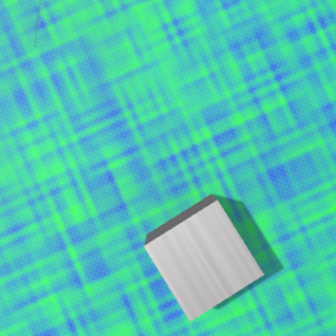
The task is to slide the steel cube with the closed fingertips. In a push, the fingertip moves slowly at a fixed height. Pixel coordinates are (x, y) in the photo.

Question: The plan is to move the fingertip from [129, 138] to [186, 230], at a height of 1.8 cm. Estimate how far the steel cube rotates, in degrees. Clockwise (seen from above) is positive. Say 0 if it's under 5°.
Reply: 0
